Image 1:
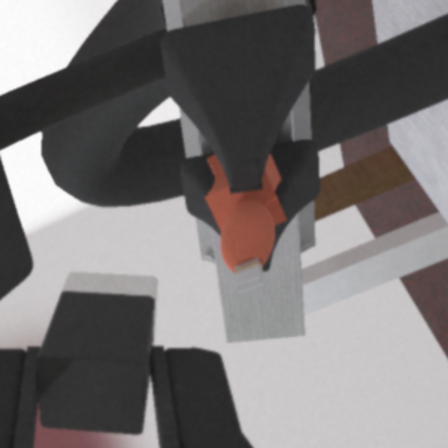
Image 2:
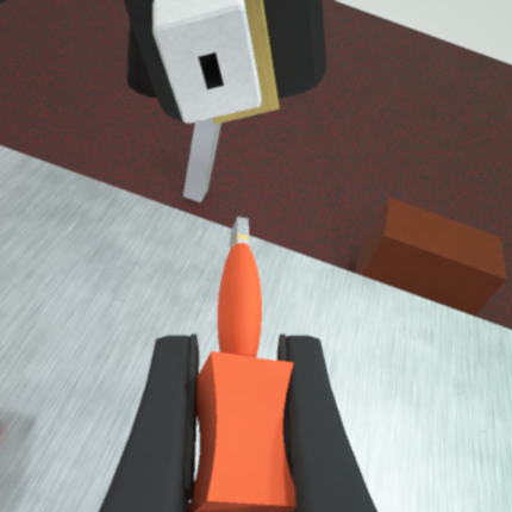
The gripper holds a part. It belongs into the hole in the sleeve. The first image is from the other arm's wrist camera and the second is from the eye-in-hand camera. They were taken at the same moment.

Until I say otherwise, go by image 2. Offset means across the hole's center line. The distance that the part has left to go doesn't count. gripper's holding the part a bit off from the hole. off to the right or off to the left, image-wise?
to the right
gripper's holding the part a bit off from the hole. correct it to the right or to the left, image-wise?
to the left
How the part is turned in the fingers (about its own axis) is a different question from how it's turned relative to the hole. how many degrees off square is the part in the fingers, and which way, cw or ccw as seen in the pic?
17° cw
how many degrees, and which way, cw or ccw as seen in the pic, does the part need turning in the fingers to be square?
17° ccw
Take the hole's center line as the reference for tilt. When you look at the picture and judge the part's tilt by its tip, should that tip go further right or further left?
The tip should go further left.
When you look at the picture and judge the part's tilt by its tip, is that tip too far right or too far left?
The tip is too far right.
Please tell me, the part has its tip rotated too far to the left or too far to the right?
Too far to the right.
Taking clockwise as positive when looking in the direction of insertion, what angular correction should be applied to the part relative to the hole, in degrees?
-29°
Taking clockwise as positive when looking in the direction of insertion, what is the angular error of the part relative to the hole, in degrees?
29°
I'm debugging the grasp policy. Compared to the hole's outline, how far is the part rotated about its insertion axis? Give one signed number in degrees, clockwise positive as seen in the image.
29°
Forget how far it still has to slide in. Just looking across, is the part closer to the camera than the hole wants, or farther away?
farther away
